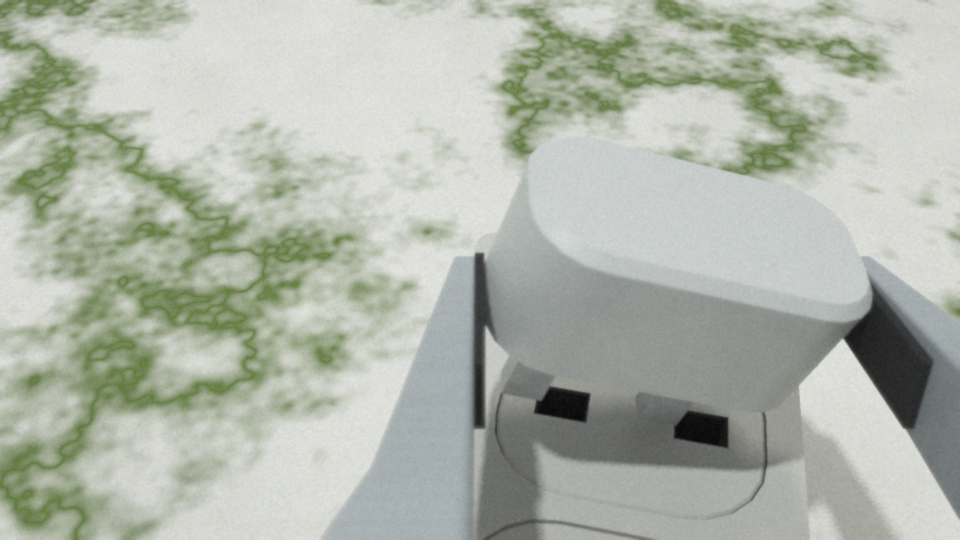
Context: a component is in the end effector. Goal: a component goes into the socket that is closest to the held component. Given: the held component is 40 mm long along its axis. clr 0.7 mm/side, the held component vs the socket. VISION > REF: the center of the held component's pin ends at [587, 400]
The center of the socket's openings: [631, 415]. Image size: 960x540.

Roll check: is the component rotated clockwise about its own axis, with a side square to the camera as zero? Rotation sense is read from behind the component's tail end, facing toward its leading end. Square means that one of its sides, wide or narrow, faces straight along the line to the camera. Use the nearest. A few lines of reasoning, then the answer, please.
Across its leading end, its midline runs from [499, 384] to [672, 416]
Square to the camera, that would run from [511, 349] to [667, 454]
So it's rolled about 30° anticlockwise
Answer: No
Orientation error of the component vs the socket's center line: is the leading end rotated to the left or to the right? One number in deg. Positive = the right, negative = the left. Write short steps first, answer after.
Leading end at [587, 400]
30 mm back along its center line: [673, 270]
If it were straight, that would be at [612, 256]
The difference has a component of 62.7 px to the right
At about 7.82 px/mm, that's 62.7 / 7.82 = 8.0 mm
Its tail end leans asin(8.0 / 30) = 15° that way, so its leading end points to the left
Answer: -15
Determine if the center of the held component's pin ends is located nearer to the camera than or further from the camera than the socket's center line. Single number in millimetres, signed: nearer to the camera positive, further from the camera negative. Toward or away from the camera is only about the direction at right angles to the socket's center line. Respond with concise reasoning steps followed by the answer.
Leading end at [587, 400], socket at [631, 415]
Gap along the axis ≈ 5.3 mm
Pushed straight in, it lands at [584, 421]
Its miss has a component of 16.4 px nearer to the camera
Scale that way ≈ 5.01 px/mm
Offset = 16.4 / 5.01 = 3.3 mm
Answer: 3.3
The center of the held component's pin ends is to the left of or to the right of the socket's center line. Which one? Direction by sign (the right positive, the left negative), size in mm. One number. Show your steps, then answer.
Leading end at [587, 400], socket at [631, 415]
Gap along the axis ≈ 5.3 mm
Pushed straight in, it lands at [584, 421]
Its miss has a component of 44.7 px to the left
Scale that way ≈ 6.43 px/mm
Offset = 44.7 / 6.43 = 7.0 mm
Answer: -7.0
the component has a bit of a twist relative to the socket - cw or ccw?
ccw
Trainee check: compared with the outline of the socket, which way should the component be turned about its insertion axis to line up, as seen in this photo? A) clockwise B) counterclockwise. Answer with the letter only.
A
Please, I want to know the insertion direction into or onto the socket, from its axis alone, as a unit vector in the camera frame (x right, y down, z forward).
[-0.02, 0.73, 0.68]
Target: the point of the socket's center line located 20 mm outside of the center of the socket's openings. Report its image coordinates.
[650, 329]
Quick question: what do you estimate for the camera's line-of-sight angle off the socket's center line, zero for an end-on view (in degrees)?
39 degrees
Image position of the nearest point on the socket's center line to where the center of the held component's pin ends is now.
[635, 394]
